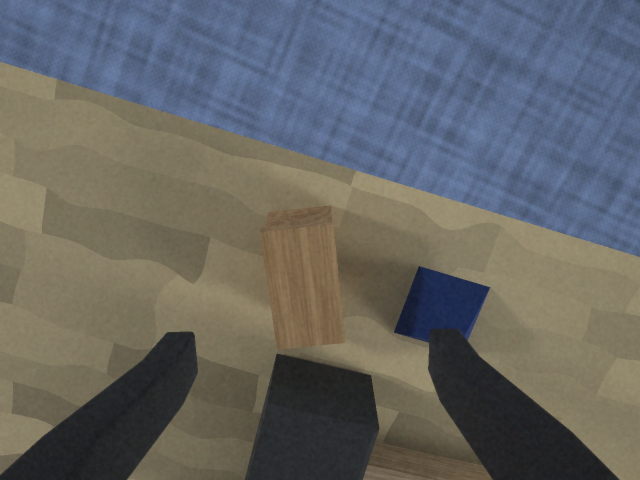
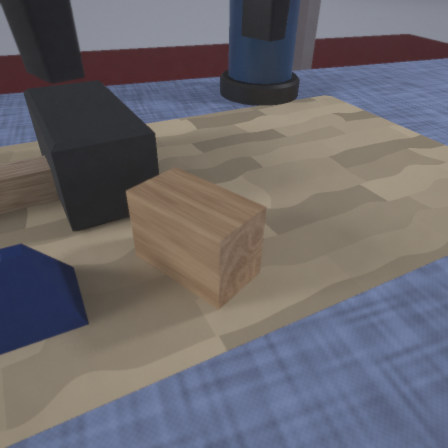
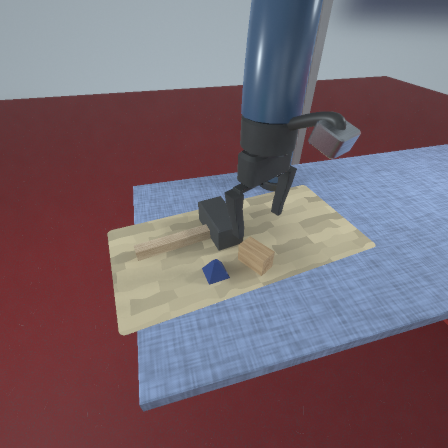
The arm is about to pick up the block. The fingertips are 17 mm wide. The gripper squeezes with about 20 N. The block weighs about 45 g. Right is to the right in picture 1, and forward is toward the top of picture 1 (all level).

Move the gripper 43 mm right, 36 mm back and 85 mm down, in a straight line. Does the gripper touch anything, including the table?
Yes.

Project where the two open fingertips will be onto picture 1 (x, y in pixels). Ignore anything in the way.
[322, 337] and [477, 335]
